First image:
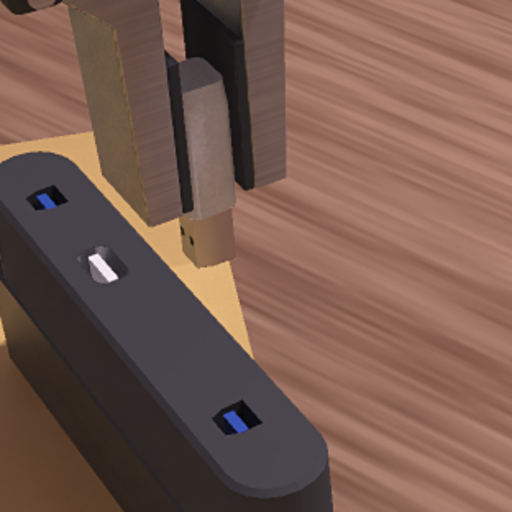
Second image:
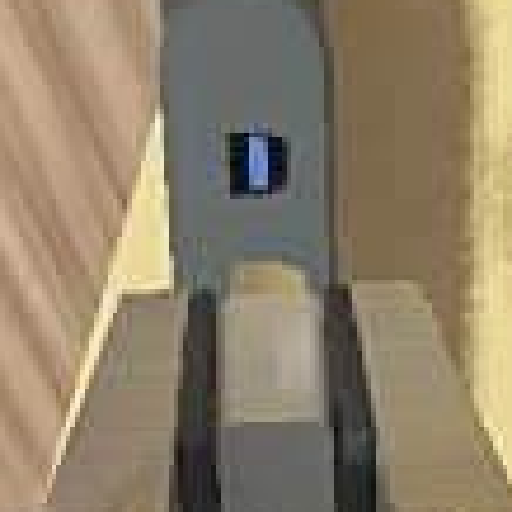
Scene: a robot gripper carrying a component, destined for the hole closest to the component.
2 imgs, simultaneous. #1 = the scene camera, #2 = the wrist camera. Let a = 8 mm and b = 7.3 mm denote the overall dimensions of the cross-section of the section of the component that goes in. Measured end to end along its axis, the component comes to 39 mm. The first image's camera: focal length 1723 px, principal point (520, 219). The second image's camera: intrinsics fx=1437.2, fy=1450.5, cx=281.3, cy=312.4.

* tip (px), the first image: (207, 254)
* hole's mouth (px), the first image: (235, 419)
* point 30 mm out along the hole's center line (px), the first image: (219, 300)
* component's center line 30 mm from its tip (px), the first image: (193, 117)
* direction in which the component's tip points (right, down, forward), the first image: [-0.03, 0.80, 0.60]
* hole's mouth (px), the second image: (258, 164)
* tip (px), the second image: (269, 298)
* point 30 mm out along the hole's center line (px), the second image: (266, 242)
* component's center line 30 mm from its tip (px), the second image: (274, 427)
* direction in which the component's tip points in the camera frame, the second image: [-0.02, -0.36, 0.93]
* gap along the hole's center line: 39 mm
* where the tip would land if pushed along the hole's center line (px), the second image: (258, 186)
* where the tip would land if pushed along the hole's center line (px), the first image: (229, 410)
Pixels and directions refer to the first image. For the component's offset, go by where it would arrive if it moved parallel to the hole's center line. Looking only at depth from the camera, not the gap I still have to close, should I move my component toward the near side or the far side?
Toward the near side.
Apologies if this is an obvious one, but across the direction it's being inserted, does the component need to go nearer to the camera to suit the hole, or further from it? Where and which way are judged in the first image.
nearer
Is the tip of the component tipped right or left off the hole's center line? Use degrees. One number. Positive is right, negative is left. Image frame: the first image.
-1
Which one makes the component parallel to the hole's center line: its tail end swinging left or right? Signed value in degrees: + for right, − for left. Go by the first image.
-1
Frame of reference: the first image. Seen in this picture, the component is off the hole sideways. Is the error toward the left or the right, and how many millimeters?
Toward the left, 1 mm
